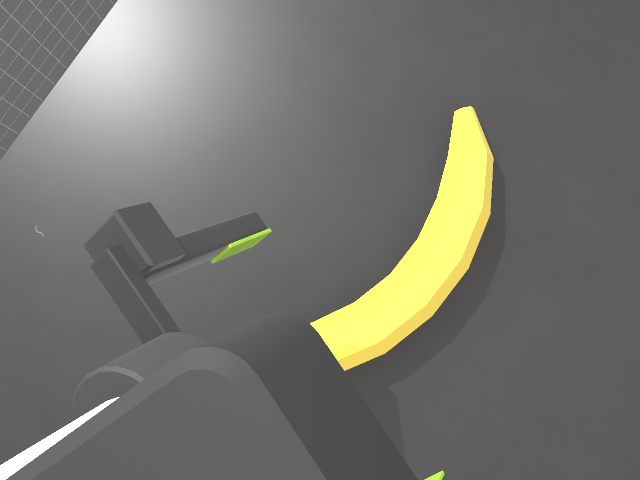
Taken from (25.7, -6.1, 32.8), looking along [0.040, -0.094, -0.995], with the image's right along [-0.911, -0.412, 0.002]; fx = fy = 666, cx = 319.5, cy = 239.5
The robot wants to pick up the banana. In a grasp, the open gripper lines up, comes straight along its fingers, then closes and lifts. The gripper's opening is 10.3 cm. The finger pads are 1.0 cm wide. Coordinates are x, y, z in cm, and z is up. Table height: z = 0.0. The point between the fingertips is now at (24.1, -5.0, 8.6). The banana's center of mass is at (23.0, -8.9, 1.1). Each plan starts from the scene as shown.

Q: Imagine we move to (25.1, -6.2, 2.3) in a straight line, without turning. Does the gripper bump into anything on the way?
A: No.

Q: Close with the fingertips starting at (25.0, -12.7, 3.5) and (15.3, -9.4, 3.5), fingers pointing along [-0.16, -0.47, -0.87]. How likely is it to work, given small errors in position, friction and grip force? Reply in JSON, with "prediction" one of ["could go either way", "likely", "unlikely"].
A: {"prediction": "unlikely"}

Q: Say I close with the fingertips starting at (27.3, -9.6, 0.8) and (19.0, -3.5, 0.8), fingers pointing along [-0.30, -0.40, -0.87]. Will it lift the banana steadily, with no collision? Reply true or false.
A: true

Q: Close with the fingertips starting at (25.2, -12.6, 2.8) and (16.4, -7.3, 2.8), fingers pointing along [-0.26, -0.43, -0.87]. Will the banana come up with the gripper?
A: No.
